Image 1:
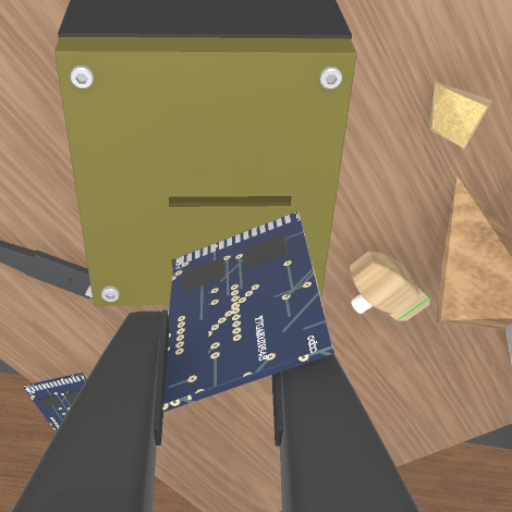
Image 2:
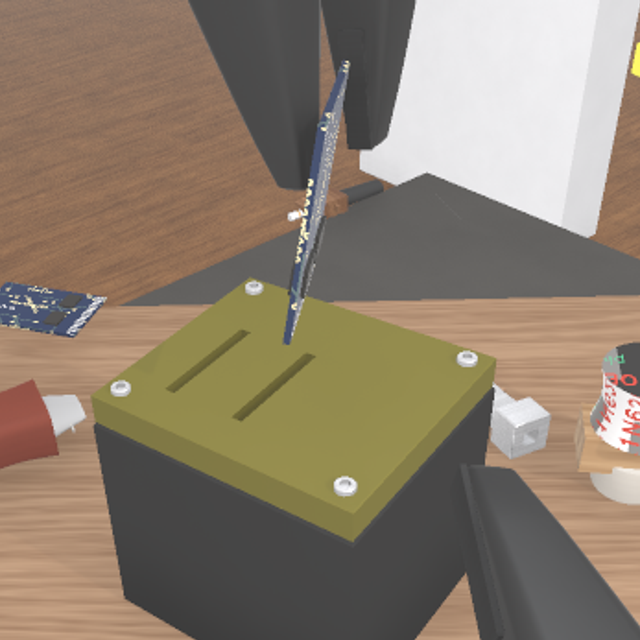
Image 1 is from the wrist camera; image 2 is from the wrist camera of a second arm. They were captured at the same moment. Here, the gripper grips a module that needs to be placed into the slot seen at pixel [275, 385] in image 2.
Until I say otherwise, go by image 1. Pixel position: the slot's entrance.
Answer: [230, 201]
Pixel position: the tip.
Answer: [236, 237]
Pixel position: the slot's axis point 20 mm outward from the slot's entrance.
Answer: [233, 248]
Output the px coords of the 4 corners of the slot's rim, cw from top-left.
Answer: [168, 196], [291, 196], [290, 205], [169, 206]
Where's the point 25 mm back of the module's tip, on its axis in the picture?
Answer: [240, 296]
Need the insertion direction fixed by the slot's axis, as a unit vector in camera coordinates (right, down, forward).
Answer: [-0.05, -0.66, 0.74]
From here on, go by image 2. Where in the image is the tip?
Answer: [298, 305]
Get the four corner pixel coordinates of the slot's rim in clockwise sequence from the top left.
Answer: [231, 417], [306, 352], [316, 356], [241, 421]
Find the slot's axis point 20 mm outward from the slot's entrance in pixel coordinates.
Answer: [272, 317]
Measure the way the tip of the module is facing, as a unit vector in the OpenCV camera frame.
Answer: [-0.07, 0.72, 0.69]
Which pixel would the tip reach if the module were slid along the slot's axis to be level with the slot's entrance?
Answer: [300, 395]
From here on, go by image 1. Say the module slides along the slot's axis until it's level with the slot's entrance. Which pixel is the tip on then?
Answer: [231, 176]
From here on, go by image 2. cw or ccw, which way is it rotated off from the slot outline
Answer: ccw
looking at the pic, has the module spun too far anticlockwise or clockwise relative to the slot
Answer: anticlockwise
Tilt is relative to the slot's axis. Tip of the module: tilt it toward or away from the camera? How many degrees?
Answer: Toward, 4°
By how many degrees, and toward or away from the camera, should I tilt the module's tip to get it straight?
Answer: 4 degrees, toward the camera.
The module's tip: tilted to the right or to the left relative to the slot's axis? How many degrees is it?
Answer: Left, 8°
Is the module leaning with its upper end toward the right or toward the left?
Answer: Its upper end is leaning toward the right.
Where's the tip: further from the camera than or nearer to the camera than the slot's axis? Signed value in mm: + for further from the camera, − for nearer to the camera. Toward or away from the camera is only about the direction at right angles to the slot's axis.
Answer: -4.4
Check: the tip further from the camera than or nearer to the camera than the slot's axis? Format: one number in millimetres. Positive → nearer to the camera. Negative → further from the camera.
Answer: 4.4
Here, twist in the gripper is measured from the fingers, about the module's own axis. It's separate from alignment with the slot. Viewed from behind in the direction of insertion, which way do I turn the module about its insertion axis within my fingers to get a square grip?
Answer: Clockwise
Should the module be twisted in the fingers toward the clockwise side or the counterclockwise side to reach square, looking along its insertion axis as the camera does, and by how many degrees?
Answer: the clockwise side, 24 degrees
